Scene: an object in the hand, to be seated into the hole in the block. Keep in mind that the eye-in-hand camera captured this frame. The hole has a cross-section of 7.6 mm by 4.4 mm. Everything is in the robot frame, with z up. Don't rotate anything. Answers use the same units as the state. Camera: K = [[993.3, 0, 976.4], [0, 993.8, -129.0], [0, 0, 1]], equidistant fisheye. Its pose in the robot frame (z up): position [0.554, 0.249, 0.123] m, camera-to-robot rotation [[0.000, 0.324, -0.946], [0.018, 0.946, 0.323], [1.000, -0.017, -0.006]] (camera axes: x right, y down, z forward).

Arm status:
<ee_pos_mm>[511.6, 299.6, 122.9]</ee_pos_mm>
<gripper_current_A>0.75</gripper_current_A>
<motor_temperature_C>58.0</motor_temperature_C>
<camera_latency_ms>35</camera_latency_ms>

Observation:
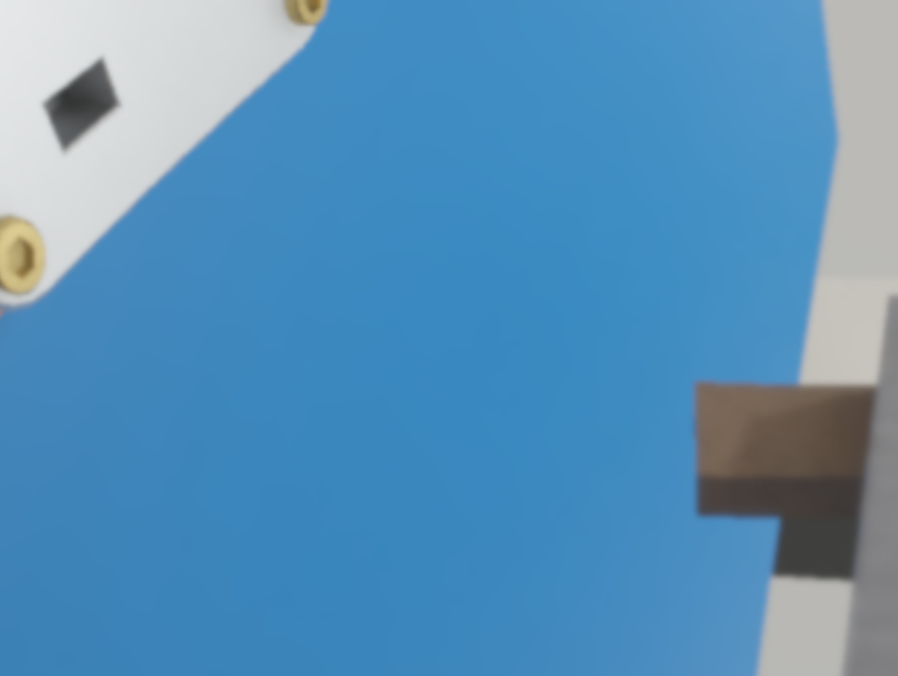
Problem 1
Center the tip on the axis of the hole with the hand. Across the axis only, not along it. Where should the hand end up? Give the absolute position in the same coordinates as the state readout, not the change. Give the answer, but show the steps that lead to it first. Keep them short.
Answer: Now at [511.6, 299.6, 122.9]
Move by [-10.2, -13.2, 0.0]
x: 511.6 - 10.2 = 501.4
y: 299.6 - 13.2 = 286.4
z: 122.9 + 0.0 = 122.9
Answer: [501.4, 286.4, 122.9]

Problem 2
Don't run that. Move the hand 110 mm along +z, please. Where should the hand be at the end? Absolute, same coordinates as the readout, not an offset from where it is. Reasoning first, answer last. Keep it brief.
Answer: Now at [511.6, 299.6, 122.9]
Move by [0.0, 0.0, 110.0]
x: 511.6 + 0.0 = 511.6
y: 299.6 + 0.0 = 299.6
z: 122.9 + 110.0 = 232.9
Answer: [511.6, 299.6, 232.9]
